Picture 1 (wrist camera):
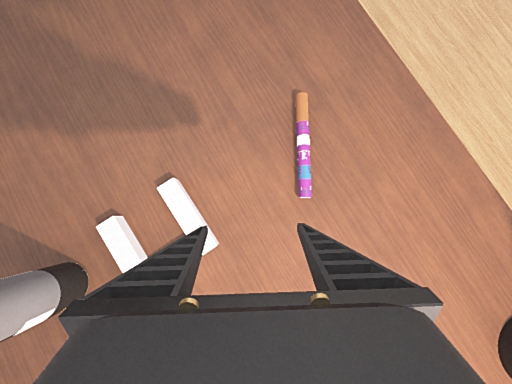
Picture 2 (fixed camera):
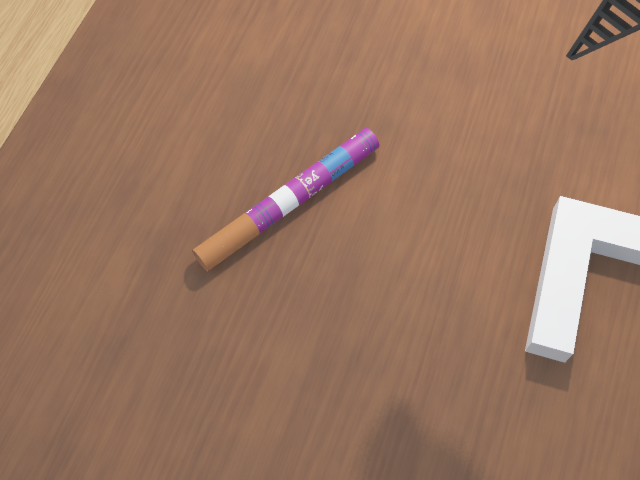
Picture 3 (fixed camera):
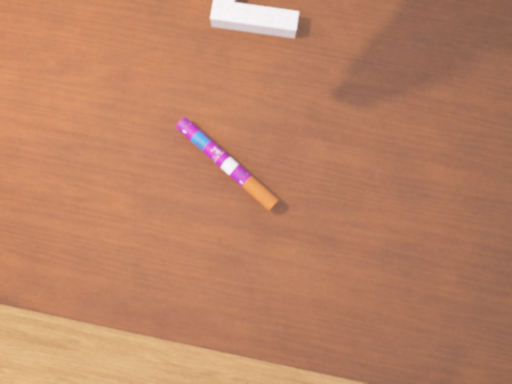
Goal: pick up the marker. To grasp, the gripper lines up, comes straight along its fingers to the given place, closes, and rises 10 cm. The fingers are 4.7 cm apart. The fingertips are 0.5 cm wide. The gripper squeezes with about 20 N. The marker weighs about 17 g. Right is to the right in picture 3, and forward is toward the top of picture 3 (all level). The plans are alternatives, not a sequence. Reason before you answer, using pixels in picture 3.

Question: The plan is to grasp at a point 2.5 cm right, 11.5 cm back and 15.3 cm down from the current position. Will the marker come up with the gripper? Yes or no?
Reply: Open fingertips: (210, 178) and (238, 147)
Their height above the table: 0.3 cm
Way in: clear.
The fingers overlap it by 1.6 cm from their tips.
Width at the pads: 1.5 cm
Once gripped, the pads press on it head-on.
Weight: about 17 g
Center of mass: (227, 163)
The pads can hold that.
Answer: Yes

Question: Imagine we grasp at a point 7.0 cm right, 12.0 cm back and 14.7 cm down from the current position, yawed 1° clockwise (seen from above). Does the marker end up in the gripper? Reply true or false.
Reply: Open fingertips: (251, 180) and (279, 150)
Their height above the table: 0.9 cm
Way in: a finger hits the marker at (244, 178).
Answer: false

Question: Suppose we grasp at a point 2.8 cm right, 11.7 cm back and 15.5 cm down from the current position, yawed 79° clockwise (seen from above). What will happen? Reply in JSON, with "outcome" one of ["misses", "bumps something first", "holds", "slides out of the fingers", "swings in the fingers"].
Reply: Open fingertips: (210, 154) and (245, 174)
Their height above the table: 0.1 cm
Way in: a finger hits the marker at (210, 143).
Answer: {"outcome": "bumps something first"}
